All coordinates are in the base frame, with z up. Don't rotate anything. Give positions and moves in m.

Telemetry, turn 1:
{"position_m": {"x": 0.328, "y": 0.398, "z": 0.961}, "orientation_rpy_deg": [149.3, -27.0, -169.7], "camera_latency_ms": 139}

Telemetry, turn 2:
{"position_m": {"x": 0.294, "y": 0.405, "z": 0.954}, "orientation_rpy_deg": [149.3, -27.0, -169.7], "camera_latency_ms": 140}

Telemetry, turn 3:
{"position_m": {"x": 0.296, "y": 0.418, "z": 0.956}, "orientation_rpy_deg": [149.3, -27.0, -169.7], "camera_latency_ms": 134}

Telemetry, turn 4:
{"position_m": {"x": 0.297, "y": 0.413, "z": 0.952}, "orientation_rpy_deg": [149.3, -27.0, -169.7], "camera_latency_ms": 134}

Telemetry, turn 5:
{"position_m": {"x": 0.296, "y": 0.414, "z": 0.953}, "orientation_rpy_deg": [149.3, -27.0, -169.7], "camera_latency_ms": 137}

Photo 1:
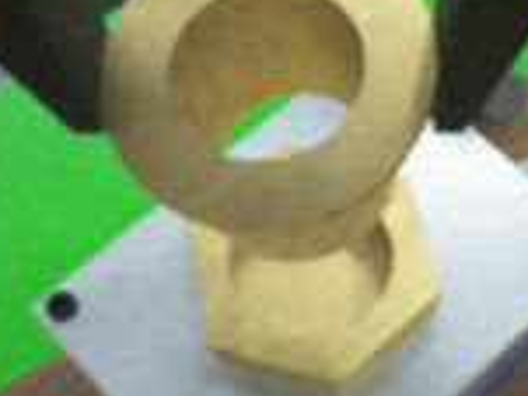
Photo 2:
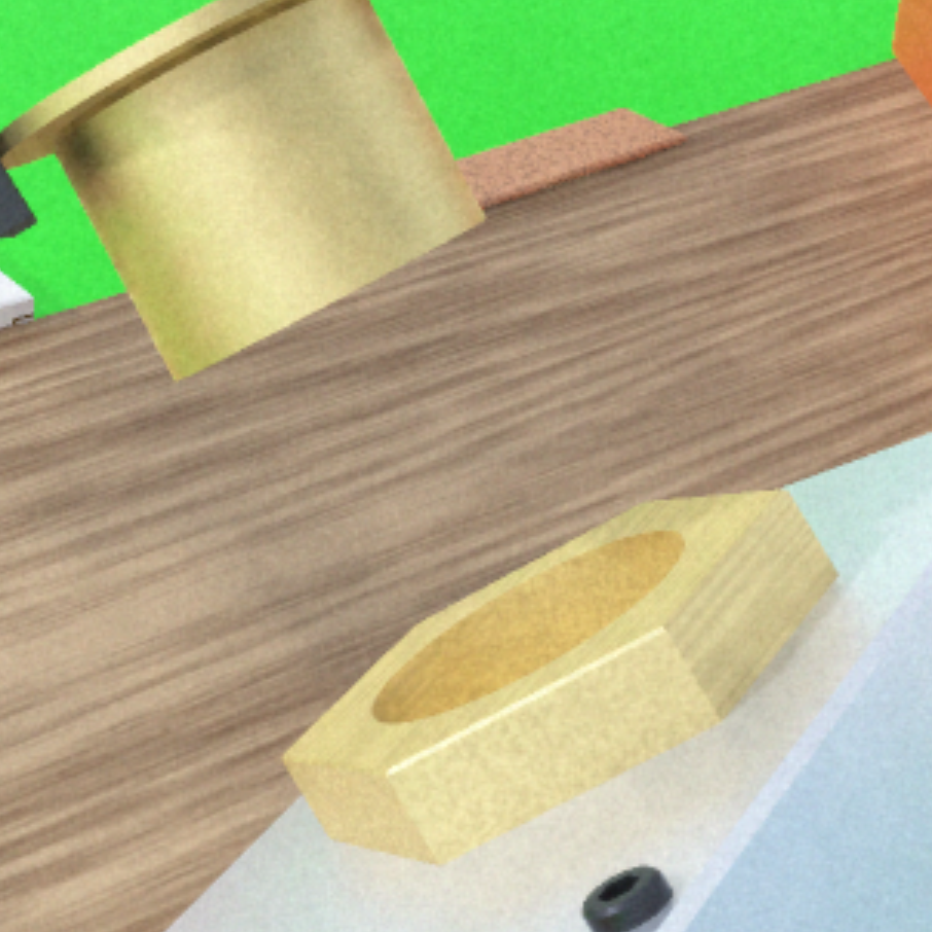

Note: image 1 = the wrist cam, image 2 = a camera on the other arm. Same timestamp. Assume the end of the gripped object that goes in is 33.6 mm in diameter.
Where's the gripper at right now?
{"x": 0.296, "y": 0.414, "z": 0.953}
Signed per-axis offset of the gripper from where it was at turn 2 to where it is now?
{"x": 0.002, "y": 0.009, "z": -0.001}
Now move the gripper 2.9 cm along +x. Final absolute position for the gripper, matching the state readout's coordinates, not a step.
{"x": 0.325, "y": 0.414, "z": 0.953}
